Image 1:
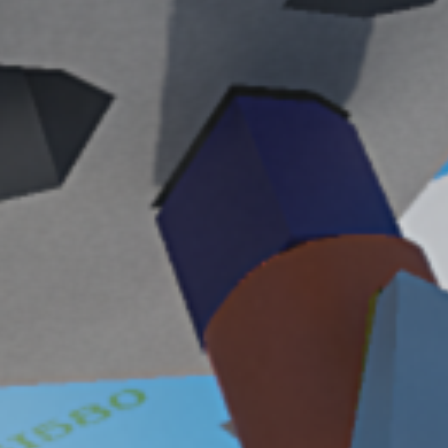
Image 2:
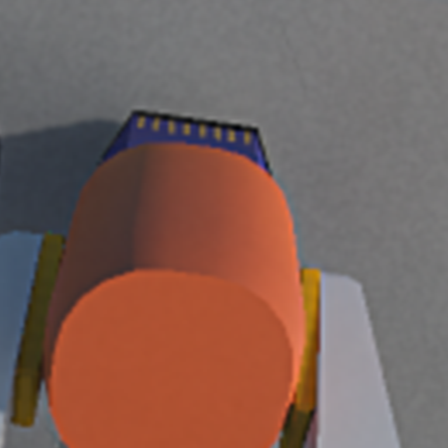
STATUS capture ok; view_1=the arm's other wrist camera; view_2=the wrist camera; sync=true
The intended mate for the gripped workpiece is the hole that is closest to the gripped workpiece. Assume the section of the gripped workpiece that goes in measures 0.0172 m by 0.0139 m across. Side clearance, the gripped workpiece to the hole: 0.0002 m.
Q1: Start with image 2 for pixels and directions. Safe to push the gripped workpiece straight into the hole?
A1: Yes. It's lined up and straight, so slide it straight in.
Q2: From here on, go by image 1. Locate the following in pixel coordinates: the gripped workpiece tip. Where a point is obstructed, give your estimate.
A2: [260, 160]
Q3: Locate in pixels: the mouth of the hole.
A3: [257, 151]
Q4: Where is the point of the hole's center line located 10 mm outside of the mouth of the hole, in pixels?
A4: [292, 239]
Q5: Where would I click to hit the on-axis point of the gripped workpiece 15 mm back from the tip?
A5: [314, 294]
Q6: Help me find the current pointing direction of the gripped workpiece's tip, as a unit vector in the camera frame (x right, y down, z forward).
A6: [-0.40, -0.79, 0.47]
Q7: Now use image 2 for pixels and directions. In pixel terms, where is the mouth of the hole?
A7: [185, 186]
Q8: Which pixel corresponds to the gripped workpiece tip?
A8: [184, 190]
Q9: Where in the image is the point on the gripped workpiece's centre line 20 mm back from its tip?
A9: [179, 263]
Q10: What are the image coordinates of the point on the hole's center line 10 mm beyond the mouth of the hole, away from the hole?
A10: [183, 219]
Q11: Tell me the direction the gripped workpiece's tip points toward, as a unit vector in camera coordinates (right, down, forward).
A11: [-0.10, -0.25, 0.96]
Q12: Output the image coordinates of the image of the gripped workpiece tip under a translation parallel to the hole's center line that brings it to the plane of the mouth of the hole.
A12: [184, 187]
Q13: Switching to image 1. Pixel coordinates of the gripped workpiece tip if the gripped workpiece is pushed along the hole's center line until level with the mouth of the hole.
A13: [256, 151]
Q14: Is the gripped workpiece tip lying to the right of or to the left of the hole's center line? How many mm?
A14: 0.0 mm
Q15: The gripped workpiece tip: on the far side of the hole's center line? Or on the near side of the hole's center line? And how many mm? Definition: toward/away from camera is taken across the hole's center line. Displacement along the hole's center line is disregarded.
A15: 0.1 mm to the near side
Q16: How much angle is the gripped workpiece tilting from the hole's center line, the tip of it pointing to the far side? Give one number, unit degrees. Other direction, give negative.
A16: 0
